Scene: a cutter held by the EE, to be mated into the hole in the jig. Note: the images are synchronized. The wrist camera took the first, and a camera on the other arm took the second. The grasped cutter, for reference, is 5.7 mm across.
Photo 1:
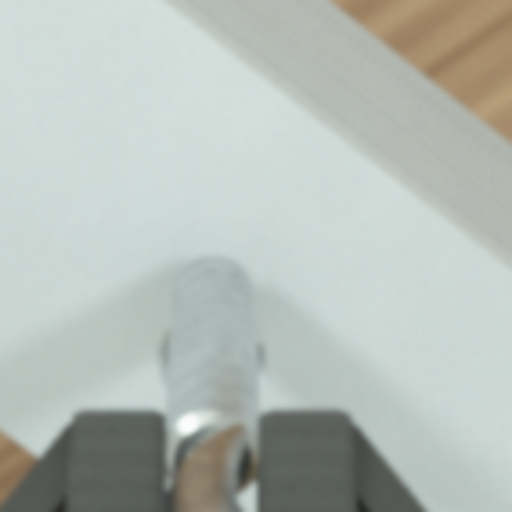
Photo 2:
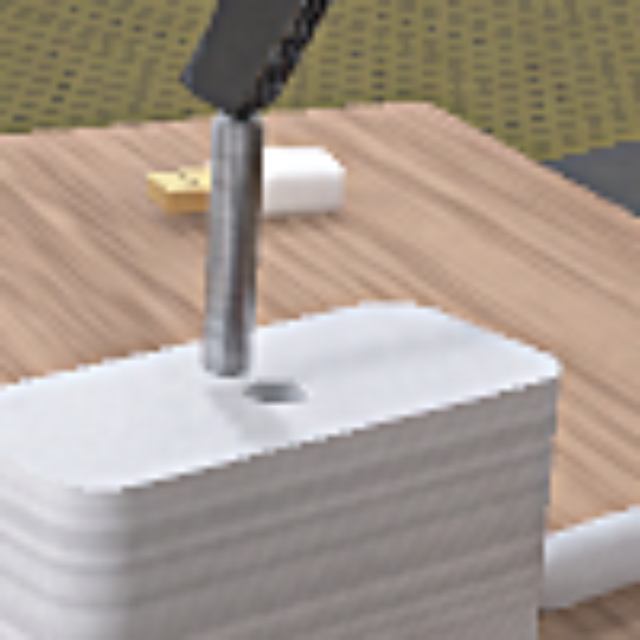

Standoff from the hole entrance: 1.7 mm
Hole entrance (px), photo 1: (211, 362)
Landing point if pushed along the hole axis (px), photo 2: (225, 385)
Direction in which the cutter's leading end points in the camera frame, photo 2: [-0.03, 0.91, 0.41]
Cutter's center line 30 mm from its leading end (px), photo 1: (213, 470)
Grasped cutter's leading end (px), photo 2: (226, 371)
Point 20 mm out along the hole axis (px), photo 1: (197, 479)
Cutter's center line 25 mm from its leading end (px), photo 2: (237, 148)
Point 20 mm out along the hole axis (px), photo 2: (285, 217)
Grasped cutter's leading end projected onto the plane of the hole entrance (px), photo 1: (214, 283)
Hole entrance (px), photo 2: (277, 392)
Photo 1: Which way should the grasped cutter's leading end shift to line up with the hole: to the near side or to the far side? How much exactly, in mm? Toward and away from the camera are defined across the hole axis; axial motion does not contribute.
Far side, 6.0 mm
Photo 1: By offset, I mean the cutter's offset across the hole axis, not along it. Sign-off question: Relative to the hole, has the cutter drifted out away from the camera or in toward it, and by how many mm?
In toward the camera, 6.0 mm
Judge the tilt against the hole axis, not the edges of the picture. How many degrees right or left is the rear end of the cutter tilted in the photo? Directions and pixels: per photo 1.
2.5° right.
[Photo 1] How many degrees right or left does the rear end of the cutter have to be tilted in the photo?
2.5° left.
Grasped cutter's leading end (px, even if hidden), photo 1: (213, 291)
